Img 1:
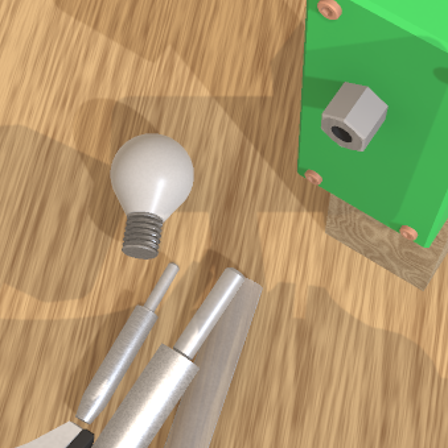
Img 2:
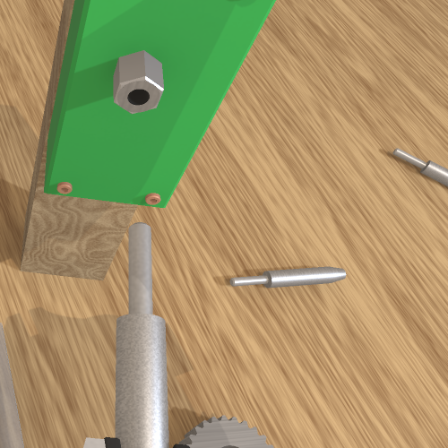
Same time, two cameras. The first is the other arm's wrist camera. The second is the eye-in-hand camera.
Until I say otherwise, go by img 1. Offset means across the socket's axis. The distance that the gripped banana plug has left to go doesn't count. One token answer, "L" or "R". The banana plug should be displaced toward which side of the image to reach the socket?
R
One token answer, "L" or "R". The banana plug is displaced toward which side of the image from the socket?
L
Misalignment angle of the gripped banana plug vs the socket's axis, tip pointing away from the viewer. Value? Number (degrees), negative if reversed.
-5.8
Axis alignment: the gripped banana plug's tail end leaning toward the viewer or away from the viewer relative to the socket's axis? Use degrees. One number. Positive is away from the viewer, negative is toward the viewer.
5.8
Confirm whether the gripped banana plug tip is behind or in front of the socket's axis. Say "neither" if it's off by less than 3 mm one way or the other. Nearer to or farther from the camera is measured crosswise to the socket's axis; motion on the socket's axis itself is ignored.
neither
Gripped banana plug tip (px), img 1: [237, 271]
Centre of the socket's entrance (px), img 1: [341, 134]
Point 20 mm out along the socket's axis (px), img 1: [284, 215]
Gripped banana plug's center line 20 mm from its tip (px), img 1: [174, 365]
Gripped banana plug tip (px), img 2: [139, 225]
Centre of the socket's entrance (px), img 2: [138, 97]
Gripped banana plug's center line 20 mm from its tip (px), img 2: [140, 333]
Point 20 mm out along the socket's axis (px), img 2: [142, 168]
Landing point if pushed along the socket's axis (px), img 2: [134, 94]
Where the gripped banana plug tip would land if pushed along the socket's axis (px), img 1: [336, 129]
